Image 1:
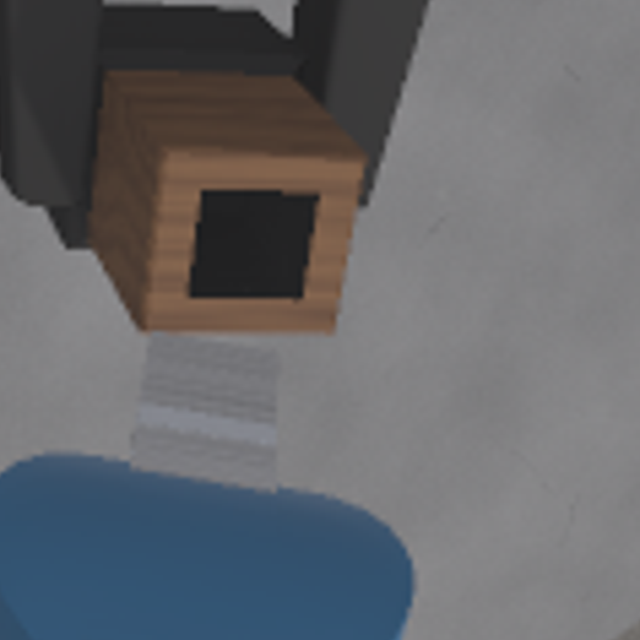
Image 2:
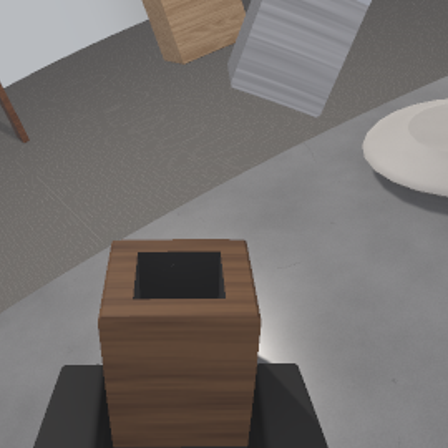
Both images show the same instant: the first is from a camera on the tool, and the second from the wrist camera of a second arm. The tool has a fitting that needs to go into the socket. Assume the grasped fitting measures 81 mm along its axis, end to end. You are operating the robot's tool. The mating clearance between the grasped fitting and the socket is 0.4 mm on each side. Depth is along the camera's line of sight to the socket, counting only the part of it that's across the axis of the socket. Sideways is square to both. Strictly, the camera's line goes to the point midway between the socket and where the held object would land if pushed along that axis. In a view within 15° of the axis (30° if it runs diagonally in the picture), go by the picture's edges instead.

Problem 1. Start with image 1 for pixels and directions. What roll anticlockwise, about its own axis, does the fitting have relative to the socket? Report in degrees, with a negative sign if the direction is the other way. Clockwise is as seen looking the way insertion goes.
-2
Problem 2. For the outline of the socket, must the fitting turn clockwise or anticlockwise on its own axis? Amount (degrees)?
2 degrees anticlockwise
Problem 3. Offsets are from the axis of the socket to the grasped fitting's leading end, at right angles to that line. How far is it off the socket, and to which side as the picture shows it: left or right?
9 mm to the left
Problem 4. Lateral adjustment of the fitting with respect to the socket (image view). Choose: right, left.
Right
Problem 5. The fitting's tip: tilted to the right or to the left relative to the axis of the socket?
right
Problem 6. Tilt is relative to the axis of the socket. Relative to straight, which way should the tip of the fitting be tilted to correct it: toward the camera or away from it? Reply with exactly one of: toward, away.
toward
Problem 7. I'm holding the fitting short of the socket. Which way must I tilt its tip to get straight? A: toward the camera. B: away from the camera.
A
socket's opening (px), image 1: (253, 245)
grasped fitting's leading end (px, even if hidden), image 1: (204, 392)
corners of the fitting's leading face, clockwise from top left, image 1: (153, 330), (274, 351), (252, 453), (136, 433)
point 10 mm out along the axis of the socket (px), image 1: (290, 297)
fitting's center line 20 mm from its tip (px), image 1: (192, 533)
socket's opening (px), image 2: (179, 273)
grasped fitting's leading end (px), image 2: (270, 91)
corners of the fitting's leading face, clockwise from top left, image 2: (228, 68), (302, 94), (315, 117), (231, 87)
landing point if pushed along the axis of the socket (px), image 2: (257, 260)
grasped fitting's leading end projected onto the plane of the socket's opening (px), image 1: (137, 277)
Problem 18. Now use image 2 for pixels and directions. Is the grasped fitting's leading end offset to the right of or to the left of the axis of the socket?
right
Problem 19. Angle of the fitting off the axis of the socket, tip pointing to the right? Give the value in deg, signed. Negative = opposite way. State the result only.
-17
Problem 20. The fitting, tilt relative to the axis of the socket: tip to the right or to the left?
left
